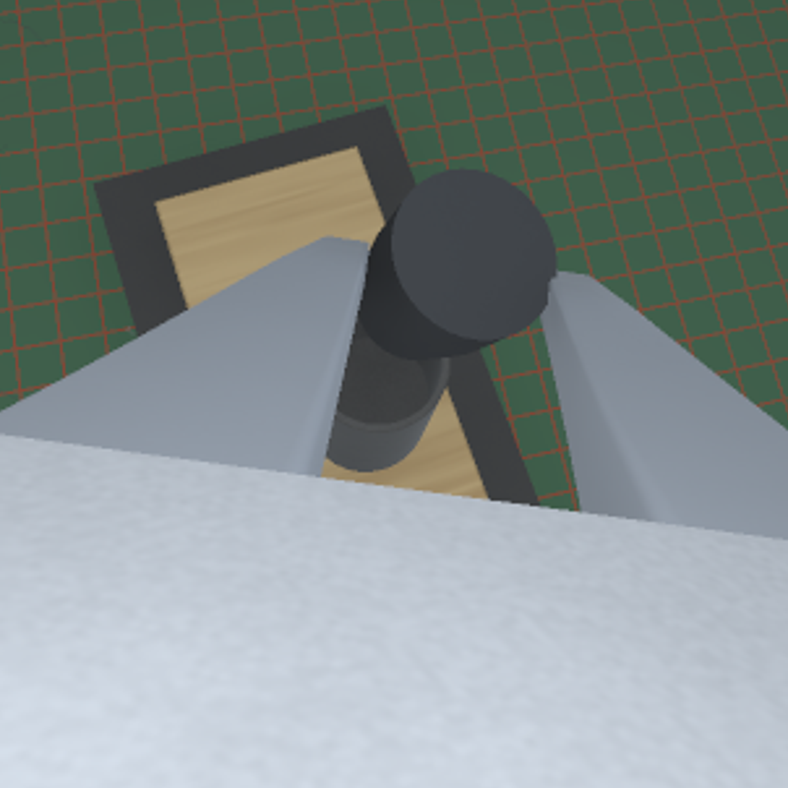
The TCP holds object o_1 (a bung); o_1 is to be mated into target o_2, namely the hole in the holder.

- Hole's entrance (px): (378, 360)
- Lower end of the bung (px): (412, 302)
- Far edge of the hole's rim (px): (394, 301)
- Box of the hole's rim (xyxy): [313, 299, 442, 424]
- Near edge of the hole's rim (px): (361, 422)
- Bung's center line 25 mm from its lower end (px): (467, 260)
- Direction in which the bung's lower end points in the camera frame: [-0.39, 0.30, 0.87]
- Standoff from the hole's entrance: 35.3 mm
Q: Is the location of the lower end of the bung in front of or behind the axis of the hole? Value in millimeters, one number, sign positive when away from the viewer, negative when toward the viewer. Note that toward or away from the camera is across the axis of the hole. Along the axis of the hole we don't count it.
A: 1.9
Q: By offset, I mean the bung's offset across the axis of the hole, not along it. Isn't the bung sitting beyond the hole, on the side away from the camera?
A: Yes
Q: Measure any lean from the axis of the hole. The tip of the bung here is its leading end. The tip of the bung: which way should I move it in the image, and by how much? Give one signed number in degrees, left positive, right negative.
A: -15°
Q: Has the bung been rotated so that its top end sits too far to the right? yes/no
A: yes
